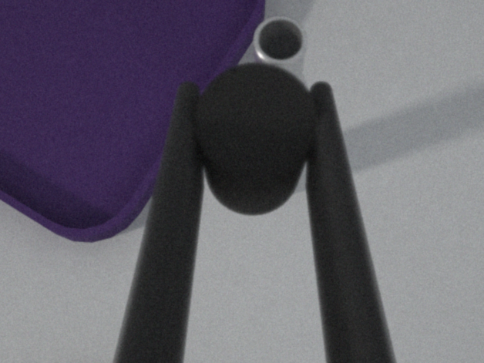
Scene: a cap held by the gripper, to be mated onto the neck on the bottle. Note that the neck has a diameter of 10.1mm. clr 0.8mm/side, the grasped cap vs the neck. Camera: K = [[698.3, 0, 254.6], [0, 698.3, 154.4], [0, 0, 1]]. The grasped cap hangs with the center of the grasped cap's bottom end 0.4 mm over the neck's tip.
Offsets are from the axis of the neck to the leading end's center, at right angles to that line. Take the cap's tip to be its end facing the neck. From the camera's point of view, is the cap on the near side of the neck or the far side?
The near side.
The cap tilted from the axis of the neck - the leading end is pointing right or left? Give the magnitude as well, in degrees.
Left, 1°
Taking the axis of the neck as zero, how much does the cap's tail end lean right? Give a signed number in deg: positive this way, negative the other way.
1
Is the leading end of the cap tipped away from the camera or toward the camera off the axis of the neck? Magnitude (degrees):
Away, 2°
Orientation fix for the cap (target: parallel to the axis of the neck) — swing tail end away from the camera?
Yes
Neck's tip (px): [280, 39]
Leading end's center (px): [252, 169]
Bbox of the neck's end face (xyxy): [253, 15, 307, 64]
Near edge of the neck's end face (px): [279, 64]
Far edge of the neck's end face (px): [281, 15]
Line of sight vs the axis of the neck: 26°
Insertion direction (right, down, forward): [0.00, 0.28, 0.96]
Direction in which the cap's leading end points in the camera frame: [-0.02, 0.25, 0.97]
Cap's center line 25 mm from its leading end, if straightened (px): [251, 121]
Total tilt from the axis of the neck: 2°
